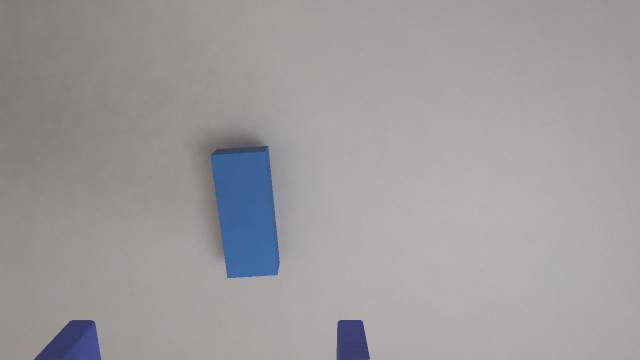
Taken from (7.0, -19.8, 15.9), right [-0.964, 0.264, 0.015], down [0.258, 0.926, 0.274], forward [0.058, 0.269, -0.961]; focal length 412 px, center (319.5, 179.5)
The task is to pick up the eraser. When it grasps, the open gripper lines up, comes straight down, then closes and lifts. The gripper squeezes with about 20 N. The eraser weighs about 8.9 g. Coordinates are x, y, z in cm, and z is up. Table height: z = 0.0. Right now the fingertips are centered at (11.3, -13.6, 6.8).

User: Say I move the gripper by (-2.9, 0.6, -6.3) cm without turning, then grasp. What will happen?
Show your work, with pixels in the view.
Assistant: Open fingertips: (249, 242) and (400, 242)
Their height above the table: 0.5 cm
Way in: a finger hits the eraser at (244, 226).
Answer: A finger hits the eraser on the way in.

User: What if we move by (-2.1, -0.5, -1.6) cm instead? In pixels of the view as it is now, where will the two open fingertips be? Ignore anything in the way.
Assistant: (187, 283) and (397, 283)
